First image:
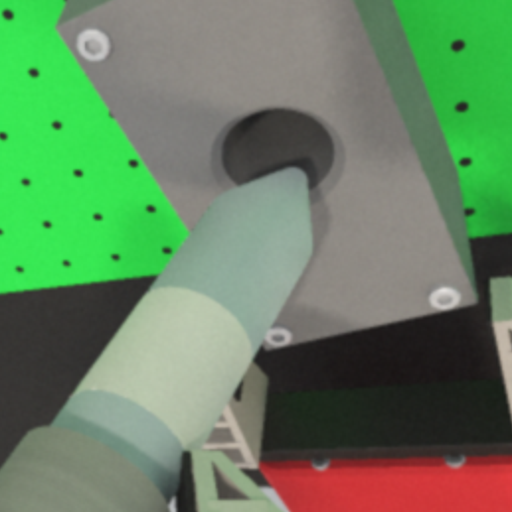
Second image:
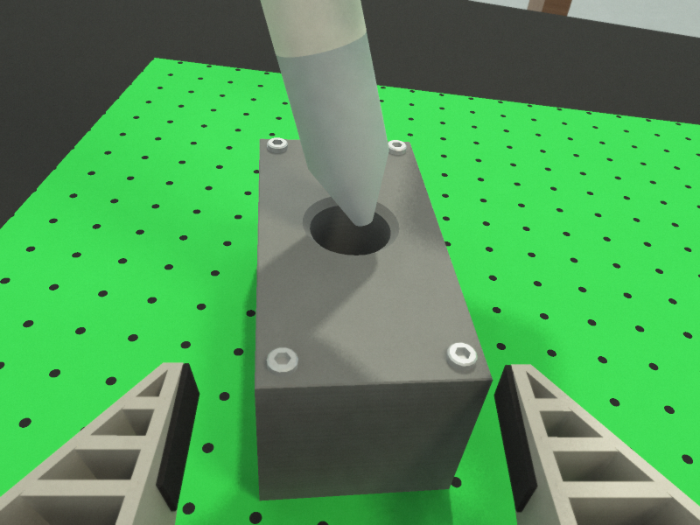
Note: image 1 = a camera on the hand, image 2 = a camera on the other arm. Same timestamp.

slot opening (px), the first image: (276, 161)
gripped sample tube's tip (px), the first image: (294, 178)
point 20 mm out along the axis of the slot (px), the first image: (271, 229)
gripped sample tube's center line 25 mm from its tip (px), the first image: (243, 257)
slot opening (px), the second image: (351, 223)
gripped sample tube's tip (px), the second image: (363, 220)
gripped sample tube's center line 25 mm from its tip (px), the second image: (341, 130)
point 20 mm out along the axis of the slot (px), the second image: (358, 158)
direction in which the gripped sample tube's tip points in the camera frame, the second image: [0.21, 0.81, 0.54]
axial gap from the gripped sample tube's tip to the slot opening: 3.0 mm
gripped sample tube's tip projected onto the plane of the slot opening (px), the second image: (362, 230)
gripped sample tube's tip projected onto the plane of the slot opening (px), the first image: (294, 168)
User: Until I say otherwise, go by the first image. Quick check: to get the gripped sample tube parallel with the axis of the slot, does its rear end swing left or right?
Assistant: right
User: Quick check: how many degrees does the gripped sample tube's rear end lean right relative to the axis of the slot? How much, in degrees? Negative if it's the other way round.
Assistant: -18.7
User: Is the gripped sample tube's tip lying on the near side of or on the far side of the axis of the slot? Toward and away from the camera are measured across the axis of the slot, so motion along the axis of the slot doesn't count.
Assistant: far side
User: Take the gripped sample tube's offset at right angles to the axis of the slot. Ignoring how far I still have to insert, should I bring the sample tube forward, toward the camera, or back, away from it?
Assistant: I should bring it forward.
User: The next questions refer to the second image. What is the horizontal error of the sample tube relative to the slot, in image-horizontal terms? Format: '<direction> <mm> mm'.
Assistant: right 3.1 mm
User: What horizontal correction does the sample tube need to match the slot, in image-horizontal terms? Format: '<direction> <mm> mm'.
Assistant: left 3.1 mm
